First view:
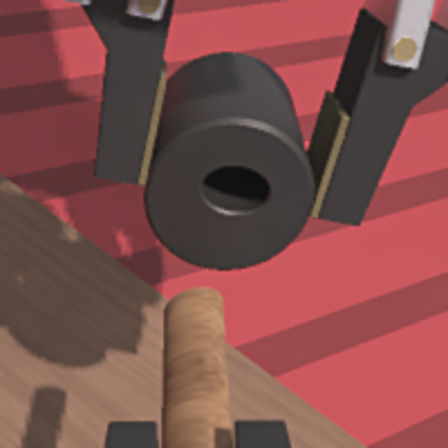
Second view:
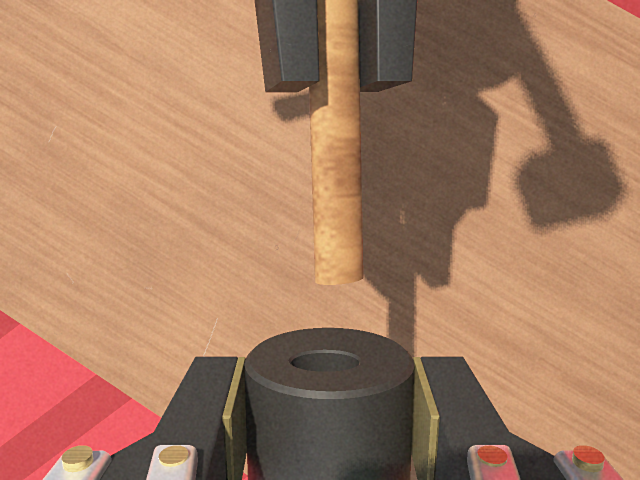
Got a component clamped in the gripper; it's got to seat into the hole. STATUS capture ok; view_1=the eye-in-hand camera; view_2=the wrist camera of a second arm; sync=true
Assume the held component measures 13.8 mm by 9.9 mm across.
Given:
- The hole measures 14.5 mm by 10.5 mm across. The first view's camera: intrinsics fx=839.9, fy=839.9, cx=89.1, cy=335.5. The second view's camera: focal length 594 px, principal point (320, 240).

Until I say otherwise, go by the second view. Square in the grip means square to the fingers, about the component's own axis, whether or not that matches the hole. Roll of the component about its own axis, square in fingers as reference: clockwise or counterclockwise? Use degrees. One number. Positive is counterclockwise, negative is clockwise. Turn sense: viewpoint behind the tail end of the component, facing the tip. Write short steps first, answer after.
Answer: Across its tip, its midline runs from (319, 284) to (358, 275)
Square in the fingers, that would run from (312, 281) to (365, 277)
So it's rolled about 28° counterclockwise
So: 28
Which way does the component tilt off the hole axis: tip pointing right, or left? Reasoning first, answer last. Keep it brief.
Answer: Tip at (339, 279)
50 mm back along its center line: (334, 71)
If it were straight, that would be at (340, 70)
The difference has a component of 6.5 px left
At about 4.29 px/mm, that's 6.5 / 4.29 = 1.5 mm
Its tail end leans asin(1.5 / 50) = 2° that way, so its tip points right
So: Right
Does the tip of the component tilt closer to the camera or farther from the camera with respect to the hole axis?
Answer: Closer
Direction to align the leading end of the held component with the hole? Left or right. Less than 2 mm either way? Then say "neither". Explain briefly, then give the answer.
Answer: Tip at (339, 279), hole at (325, 360)
Gap along the axis ≈ 11.1 mm
Pushed straight in, it lands at (339, 321)
Its miss has a component of 13.8 px right
Scale that way ≈ 4.31 px/mm
Offset = 13.8 / 4.31 = 3.2 mm
So: Left
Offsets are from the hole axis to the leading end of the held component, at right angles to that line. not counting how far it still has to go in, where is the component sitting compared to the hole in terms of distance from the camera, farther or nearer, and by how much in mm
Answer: farther, 24.0 mm
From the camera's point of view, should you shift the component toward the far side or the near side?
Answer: The near side
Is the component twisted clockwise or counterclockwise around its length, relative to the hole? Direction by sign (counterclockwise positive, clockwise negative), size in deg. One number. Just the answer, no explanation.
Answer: 42
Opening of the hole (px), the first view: (235, 190)
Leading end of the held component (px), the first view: (192, 307)
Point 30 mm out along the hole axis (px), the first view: (242, 263)
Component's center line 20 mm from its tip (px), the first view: (194, 367)
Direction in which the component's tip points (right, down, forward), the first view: [0.08, -0.64, 0.77]
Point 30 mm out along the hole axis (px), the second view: (325, 221)
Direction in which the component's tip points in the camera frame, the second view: [0.03, 0.99, 0.14]
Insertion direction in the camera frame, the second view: [0.00, 0.98, 0.20]
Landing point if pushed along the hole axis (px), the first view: (192, 280)
